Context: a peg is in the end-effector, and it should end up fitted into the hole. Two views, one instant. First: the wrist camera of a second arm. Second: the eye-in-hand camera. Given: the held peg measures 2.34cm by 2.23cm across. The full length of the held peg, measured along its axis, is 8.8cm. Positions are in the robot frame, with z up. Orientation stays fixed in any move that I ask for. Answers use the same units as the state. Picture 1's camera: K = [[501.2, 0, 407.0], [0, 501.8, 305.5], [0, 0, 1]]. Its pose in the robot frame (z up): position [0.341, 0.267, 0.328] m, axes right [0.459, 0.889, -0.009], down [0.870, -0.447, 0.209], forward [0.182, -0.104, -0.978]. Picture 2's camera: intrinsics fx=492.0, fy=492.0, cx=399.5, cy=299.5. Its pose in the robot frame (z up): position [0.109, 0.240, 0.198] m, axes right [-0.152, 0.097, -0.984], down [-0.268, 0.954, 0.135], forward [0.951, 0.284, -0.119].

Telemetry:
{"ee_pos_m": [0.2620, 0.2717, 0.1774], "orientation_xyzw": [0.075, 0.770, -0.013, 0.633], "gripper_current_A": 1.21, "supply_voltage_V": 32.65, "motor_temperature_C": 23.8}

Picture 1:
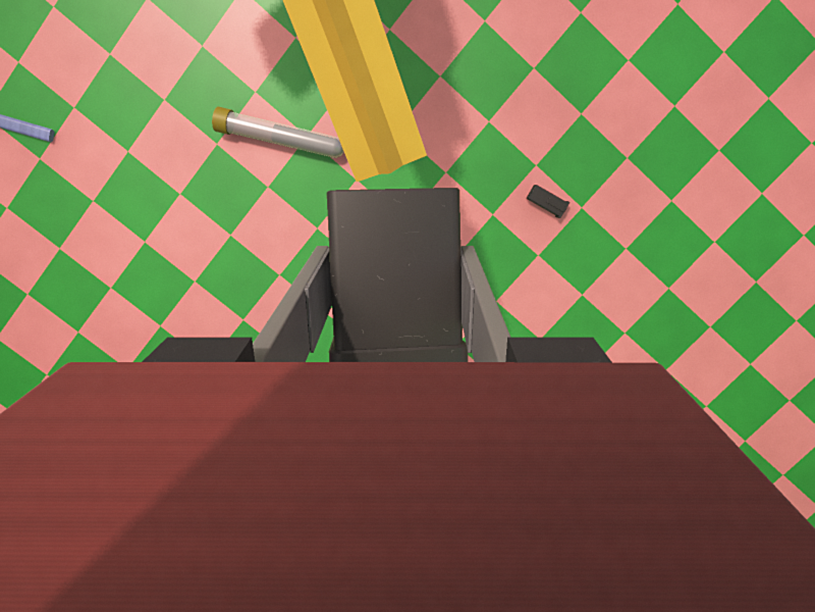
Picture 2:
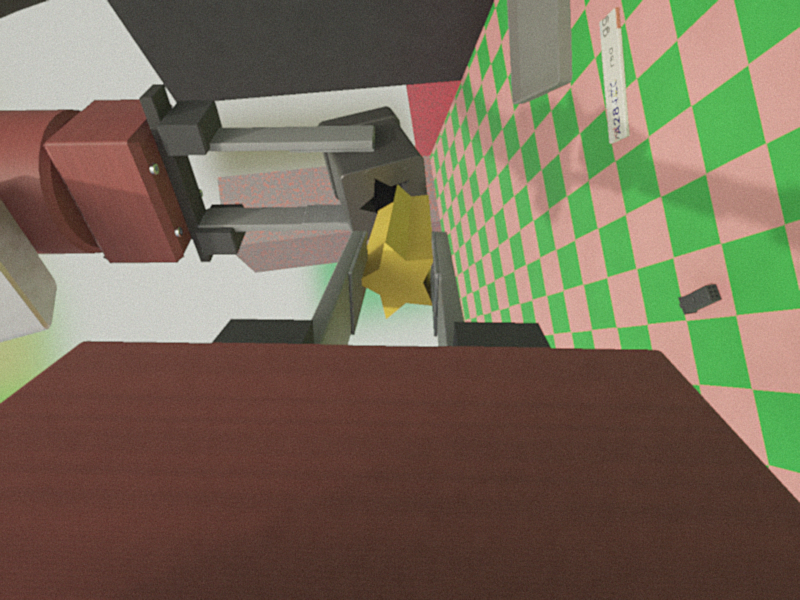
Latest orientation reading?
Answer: [0.075, 0.770, -0.013, 0.633]
